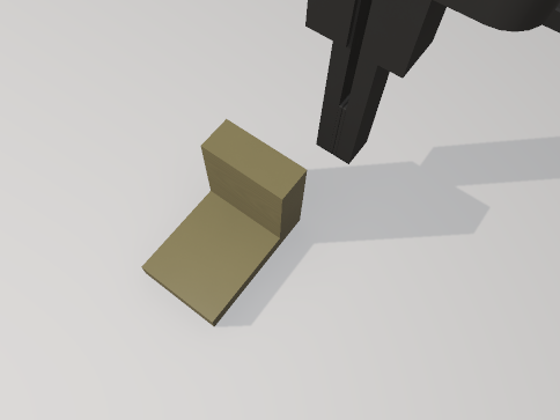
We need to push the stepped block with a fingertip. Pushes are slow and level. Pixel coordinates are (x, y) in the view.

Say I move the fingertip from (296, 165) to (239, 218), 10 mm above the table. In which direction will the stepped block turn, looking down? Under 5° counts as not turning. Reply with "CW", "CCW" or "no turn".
no turn
